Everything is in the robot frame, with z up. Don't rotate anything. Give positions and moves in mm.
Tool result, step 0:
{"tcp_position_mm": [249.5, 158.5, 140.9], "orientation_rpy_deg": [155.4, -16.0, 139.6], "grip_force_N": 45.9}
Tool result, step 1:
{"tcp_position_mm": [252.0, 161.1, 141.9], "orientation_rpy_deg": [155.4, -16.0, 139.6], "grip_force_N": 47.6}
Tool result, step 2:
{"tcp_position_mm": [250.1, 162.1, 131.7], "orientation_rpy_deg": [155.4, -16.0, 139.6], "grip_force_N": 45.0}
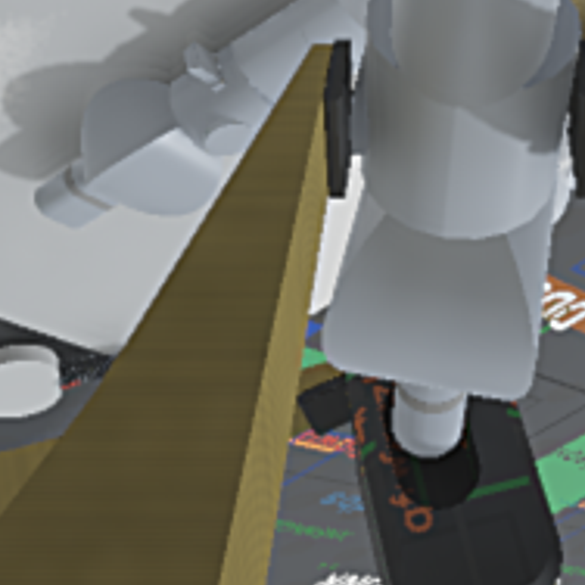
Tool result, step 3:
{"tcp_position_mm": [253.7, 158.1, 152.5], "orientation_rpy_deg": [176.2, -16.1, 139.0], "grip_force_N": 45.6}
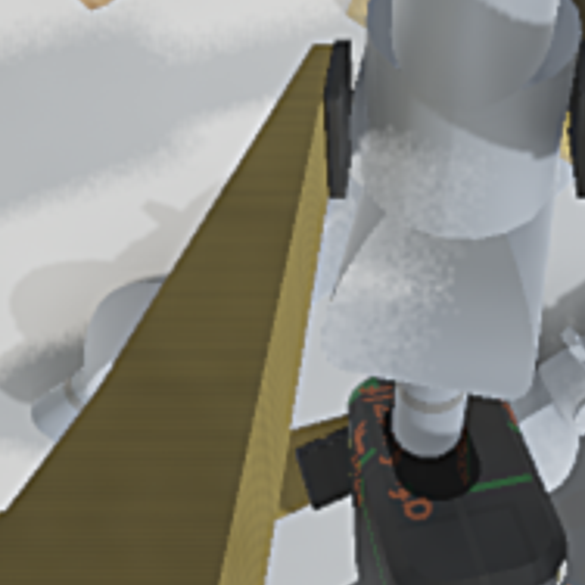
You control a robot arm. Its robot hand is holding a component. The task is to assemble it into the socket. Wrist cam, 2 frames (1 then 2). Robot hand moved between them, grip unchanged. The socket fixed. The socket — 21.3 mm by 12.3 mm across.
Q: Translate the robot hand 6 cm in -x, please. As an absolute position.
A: [193.7, 158.1, 152.5]
